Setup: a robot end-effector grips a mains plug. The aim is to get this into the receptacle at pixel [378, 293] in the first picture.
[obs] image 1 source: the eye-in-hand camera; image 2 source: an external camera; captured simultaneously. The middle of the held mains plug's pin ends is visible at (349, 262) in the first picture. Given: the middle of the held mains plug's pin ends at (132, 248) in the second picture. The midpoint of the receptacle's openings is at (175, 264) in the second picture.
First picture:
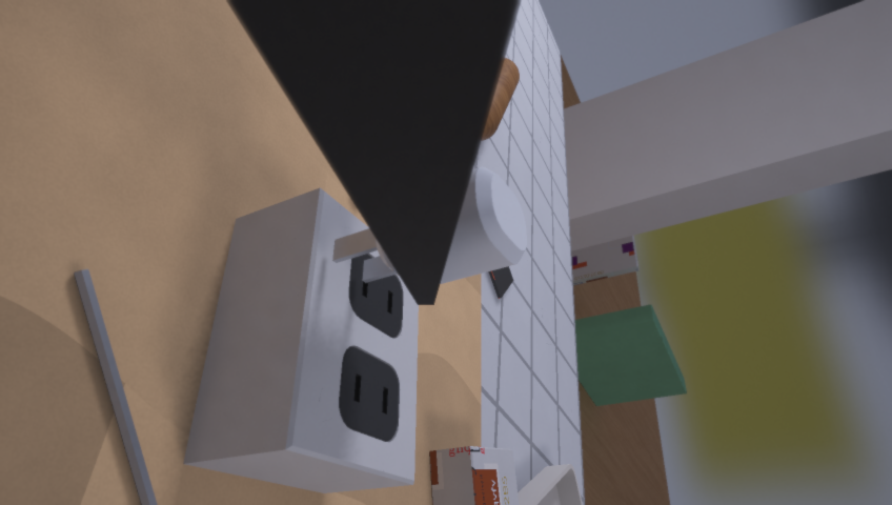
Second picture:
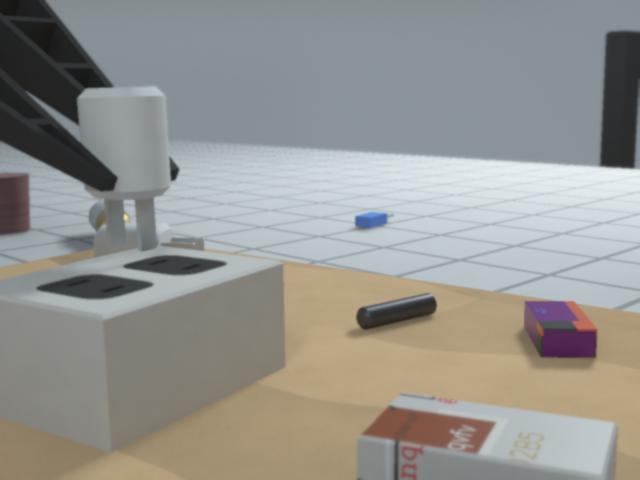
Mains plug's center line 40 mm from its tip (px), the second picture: (122, 112)
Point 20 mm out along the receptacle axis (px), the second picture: (171, 195)

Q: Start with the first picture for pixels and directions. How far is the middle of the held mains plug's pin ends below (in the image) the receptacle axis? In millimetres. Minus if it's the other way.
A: -10.7

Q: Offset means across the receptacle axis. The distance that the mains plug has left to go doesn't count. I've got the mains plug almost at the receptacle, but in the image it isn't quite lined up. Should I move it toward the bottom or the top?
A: bottom
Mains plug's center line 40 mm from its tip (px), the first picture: (483, 221)

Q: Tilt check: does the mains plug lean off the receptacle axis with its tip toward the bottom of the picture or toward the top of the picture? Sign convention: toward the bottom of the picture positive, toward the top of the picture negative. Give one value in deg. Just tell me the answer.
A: 0
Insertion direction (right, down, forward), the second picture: [0.01, 0.98, 0.18]
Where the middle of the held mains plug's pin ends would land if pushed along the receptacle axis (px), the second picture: (132, 257)

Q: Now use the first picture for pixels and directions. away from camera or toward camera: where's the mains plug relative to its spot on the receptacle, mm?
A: toward camera, 14.3 mm

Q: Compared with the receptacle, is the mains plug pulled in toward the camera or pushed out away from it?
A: Pulled in

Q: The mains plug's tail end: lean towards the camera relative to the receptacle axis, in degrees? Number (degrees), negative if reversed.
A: 1
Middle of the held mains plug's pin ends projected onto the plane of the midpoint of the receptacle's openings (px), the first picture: (340, 264)
